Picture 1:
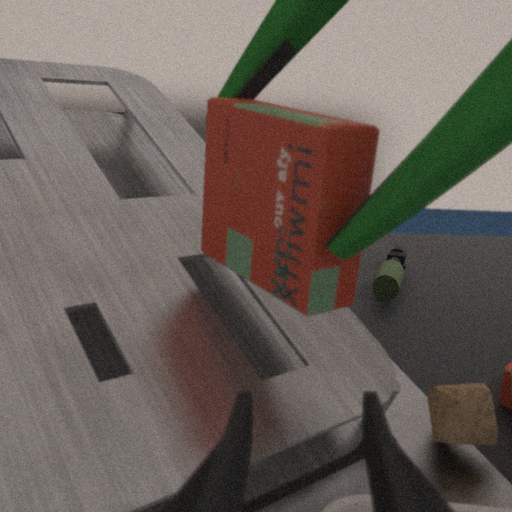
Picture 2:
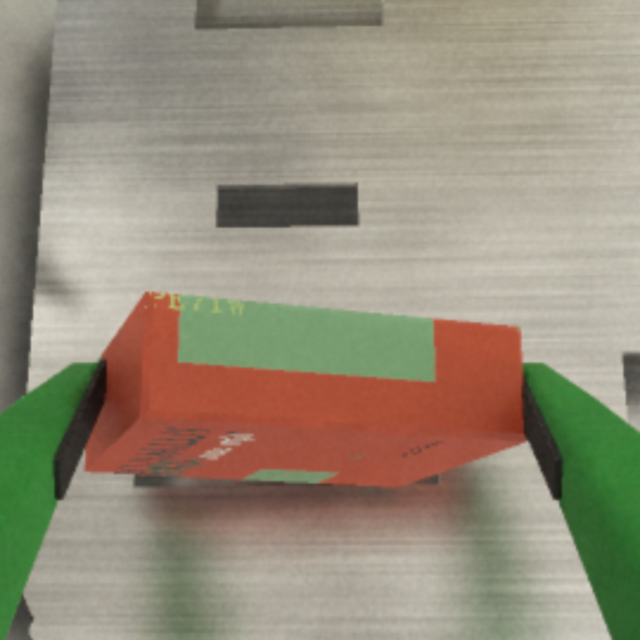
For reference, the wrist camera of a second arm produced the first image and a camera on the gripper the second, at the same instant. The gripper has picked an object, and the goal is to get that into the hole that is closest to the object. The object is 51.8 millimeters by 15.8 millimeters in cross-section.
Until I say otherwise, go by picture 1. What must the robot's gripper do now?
Tilt the object's rear end 14 degrees right and 15 degrees to the near side, pivoting on its leading end. Shift the object 5 mm left and 2 mm to the far side. Then push it straight in.
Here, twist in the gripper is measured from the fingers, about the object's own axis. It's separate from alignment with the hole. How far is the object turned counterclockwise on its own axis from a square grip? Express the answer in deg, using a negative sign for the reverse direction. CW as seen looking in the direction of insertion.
0
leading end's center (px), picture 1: (270, 278)
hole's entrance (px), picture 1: (240, 308)
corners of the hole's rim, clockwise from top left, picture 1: (177, 257), (223, 250), (309, 365), (261, 380)
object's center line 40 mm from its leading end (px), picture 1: (283, 135)
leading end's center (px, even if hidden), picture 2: (247, 431)
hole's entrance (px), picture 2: (285, 436)
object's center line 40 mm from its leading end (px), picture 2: (328, 378)
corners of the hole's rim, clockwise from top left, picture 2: (137, 390), (436, 387), (439, 485), (133, 487)
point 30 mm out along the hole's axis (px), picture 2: (273, 400)
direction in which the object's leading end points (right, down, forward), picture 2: [-0.32, 0.30, 0.90]
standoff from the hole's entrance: 17 mm
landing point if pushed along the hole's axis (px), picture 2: (255, 449)
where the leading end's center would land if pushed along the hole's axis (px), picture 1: (254, 319)
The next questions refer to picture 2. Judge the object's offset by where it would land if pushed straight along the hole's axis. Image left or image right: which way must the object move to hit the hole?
Image right
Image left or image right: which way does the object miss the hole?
Image left
